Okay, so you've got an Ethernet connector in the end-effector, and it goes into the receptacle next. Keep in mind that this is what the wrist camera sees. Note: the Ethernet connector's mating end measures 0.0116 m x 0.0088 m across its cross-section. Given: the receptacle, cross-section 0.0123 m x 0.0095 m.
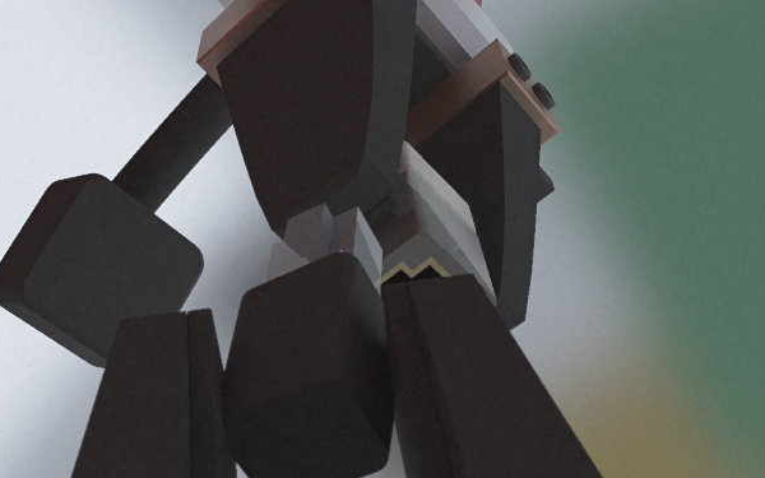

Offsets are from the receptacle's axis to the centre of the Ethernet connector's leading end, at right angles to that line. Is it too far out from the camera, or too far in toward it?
Too far in toward the camera, 21 mm.

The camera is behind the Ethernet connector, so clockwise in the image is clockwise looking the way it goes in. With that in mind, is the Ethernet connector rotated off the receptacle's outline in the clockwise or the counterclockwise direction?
It's rotated off in the clockwise direction.

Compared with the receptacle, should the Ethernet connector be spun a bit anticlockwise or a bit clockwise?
anticlockwise

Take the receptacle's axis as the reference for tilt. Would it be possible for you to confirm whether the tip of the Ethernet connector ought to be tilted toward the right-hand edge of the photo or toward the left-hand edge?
It ought to be tilted toward the left-hand edge.

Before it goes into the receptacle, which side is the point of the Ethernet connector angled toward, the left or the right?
It's angled toward the right.

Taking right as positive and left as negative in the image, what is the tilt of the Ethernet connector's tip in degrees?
7°

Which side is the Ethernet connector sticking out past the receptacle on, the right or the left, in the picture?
left

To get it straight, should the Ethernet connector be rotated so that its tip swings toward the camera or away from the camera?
Toward the camera
